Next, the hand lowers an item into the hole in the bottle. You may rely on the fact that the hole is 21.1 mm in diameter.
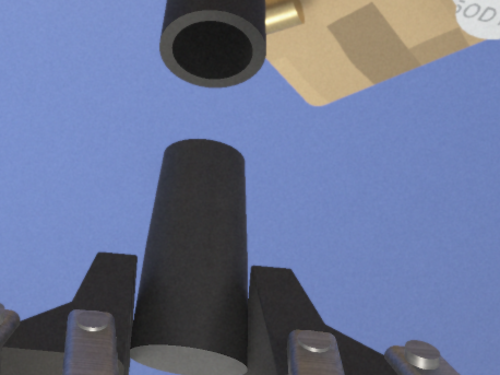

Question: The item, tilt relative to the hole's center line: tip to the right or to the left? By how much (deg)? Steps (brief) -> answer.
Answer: Tip at (203, 159)
30 mm back along its center line: (192, 300)
If it were straight, that would be at (193, 291)
The difference has a component of 1.0 px to the left
At about 5.33 px/mm, that's 1.0 / 5.33 = 0.2 mm
Its back end leans asin(0.2 / 30) = 0° that way
Answer: 0°

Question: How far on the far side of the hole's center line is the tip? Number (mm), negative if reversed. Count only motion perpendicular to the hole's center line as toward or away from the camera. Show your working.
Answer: Tip at (203, 159), hole at (212, 51)
Gap along the axis ≈ 34.7 mm
Pushed straight in, it lands at (212, 51)
Its miss has a component of 0.7 px further from the camera
Scale that way ≈ 2.77 px/mm
Offset = 0.7 / 2.77 = 0.3 mm
Answer: 0.3

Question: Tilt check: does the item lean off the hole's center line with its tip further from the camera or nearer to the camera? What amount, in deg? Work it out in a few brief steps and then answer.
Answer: If it were straight, the item would be seen about 53° from end-on
It's seen about 62° from end-on
Its back end leans 62 - 53 = 9° further from the camera, so its tip points nearer to the camera
Answer: nearer, 9°

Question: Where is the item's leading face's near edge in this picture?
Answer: (205, 139)
